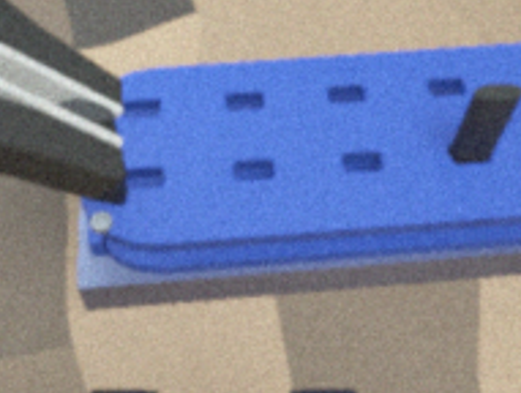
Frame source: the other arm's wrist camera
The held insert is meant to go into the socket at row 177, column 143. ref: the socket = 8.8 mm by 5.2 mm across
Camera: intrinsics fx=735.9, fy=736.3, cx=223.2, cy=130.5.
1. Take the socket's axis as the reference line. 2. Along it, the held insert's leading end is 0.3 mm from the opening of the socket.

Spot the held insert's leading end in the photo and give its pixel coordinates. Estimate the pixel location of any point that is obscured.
(109, 195)
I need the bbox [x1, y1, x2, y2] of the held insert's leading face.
[88, 183, 130, 208]
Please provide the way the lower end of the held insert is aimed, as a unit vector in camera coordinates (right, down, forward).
[0.00, 0.55, 0.84]
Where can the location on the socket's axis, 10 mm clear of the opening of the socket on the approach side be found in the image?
(138, 150)
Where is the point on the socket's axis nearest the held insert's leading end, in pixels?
(143, 176)
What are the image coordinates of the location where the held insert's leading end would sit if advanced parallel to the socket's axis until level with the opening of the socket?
(109, 196)
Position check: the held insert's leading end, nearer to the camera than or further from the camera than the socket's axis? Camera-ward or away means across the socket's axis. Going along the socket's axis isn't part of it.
nearer
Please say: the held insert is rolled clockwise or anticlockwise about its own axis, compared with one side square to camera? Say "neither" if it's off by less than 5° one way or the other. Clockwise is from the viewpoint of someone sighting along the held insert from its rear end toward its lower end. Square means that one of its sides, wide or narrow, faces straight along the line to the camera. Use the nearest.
clockwise
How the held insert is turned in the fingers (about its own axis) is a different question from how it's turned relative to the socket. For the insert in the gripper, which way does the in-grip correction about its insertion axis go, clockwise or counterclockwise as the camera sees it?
counterclockwise
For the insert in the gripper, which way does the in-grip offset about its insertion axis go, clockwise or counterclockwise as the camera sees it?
clockwise
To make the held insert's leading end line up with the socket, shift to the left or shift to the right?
right
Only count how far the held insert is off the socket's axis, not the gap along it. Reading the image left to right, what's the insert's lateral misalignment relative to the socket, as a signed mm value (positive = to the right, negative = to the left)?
-7.7 mm
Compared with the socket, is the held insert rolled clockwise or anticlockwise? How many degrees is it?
18° clockwise
